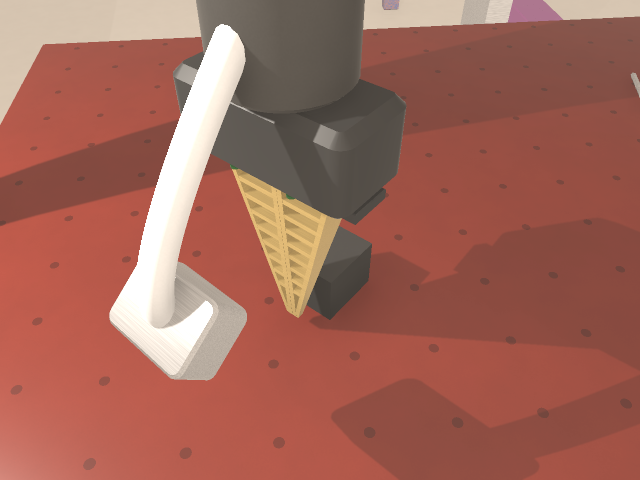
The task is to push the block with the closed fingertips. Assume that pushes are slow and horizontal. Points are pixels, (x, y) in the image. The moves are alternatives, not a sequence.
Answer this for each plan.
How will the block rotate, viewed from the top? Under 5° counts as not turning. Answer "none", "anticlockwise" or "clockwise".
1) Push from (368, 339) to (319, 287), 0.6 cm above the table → clockwise
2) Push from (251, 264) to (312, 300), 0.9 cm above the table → anticlockwise
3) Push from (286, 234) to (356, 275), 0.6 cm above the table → clockwise
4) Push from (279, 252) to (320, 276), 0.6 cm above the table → none
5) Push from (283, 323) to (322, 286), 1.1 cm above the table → none
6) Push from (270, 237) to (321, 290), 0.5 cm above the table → anticlockwise
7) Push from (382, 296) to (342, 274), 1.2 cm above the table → anticlockwise
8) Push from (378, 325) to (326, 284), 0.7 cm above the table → clockwise
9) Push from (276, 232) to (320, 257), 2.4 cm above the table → none
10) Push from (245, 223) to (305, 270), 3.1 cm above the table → anticlockwise
